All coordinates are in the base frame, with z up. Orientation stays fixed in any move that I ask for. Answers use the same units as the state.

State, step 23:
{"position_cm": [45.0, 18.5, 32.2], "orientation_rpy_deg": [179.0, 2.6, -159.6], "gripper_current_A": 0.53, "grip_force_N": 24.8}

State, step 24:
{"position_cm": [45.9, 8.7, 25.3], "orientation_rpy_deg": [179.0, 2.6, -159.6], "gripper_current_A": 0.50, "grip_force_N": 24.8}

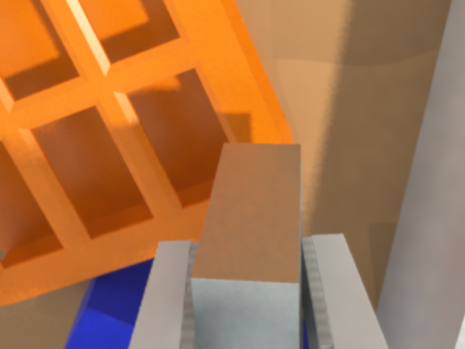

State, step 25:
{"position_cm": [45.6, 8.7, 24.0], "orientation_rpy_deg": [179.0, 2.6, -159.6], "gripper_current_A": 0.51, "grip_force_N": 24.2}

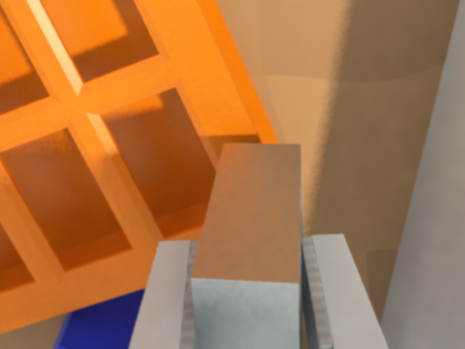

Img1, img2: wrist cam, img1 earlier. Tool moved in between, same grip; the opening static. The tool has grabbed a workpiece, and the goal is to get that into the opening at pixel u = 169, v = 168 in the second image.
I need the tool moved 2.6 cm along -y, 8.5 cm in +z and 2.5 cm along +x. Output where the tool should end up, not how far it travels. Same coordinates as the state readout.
[48.1, 6.1, 32.5]
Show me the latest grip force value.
24.2 N
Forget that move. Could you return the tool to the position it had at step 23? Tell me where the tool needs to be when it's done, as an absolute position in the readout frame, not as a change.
[45.0, 18.5, 32.2]
